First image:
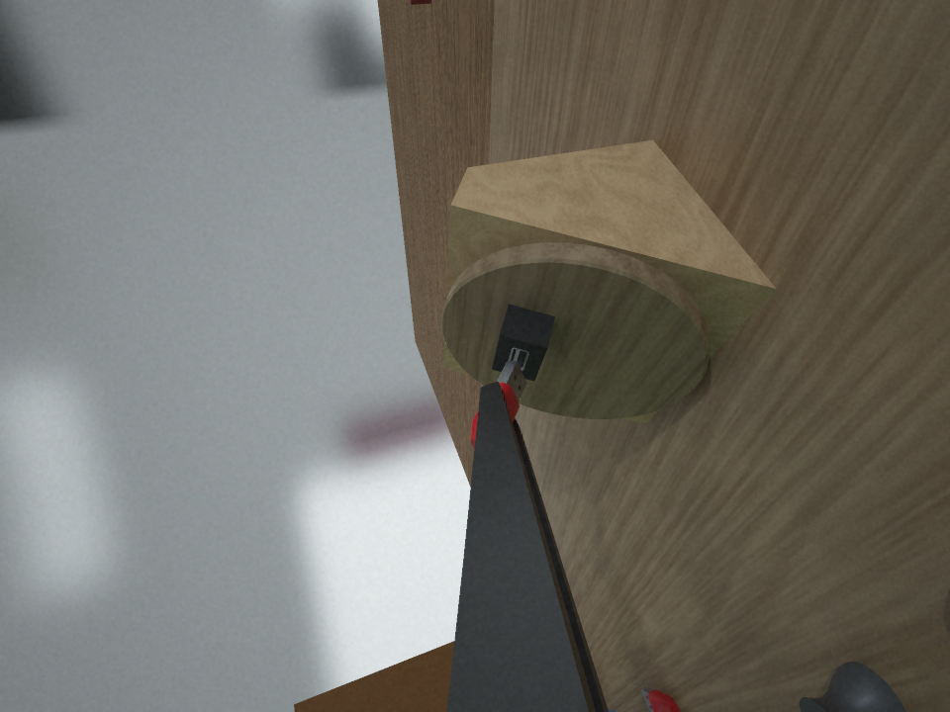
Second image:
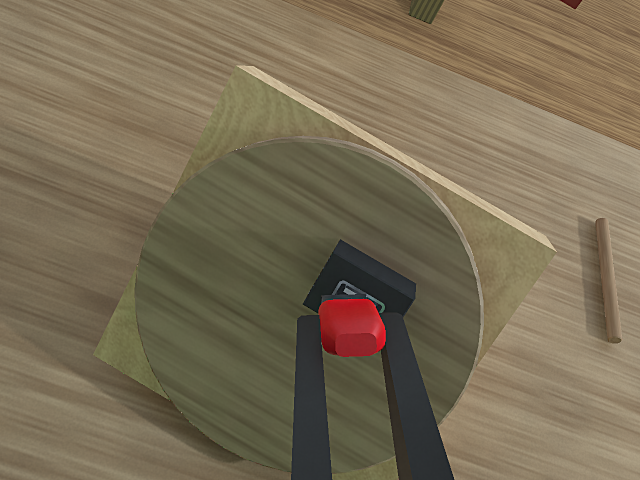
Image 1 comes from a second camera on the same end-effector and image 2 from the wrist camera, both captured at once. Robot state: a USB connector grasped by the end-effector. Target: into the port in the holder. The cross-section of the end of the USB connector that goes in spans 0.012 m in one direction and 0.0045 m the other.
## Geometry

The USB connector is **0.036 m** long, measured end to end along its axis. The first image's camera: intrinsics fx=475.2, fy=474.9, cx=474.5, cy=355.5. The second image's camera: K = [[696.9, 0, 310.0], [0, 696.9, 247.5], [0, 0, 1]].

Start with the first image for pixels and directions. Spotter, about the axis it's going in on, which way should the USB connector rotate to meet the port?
Clockwise
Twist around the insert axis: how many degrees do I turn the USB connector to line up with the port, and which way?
31°, clockwise
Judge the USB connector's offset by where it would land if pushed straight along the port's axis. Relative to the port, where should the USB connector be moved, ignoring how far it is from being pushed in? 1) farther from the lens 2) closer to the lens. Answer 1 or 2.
2
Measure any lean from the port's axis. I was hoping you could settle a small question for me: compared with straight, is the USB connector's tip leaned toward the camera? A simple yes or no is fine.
No
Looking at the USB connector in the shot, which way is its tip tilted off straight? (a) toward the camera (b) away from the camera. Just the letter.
b
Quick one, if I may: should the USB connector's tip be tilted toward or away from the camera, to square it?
Toward
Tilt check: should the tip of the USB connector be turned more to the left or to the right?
left
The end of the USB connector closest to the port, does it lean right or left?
It leans right.
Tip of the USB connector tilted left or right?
Right
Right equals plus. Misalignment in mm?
1.0 mm
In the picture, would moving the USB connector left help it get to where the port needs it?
Yes
